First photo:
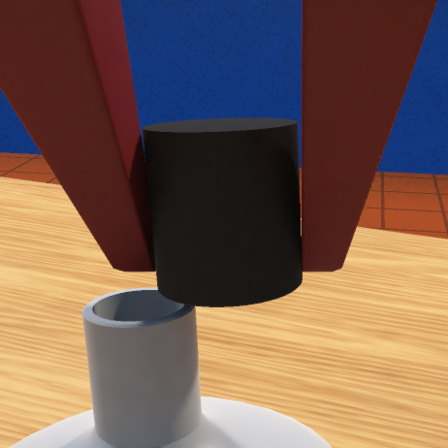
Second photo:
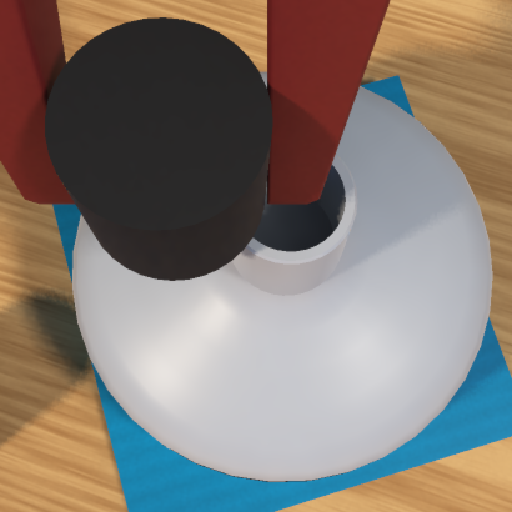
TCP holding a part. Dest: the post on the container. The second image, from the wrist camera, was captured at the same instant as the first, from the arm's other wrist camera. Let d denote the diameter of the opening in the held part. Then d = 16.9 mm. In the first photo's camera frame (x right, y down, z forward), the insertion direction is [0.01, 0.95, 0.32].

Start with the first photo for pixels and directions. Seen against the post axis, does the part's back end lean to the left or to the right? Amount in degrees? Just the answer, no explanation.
left, 1 degree
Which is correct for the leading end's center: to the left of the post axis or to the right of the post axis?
right
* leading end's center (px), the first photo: [230, 283]
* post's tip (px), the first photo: [139, 304]
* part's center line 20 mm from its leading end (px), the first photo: [221, 141]
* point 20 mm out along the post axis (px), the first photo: [127, 165]
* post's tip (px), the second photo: [290, 197]
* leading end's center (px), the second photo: [175, 192]
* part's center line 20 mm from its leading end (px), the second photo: [161, 129]
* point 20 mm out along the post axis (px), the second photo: [297, 135]
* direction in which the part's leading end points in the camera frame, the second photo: [-0.03, 0.27, 0.96]
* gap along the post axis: 3 mm
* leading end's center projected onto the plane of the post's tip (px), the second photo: [177, 200]
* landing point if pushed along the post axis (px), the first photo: [231, 303]
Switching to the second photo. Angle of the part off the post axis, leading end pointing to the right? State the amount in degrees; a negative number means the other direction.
-1
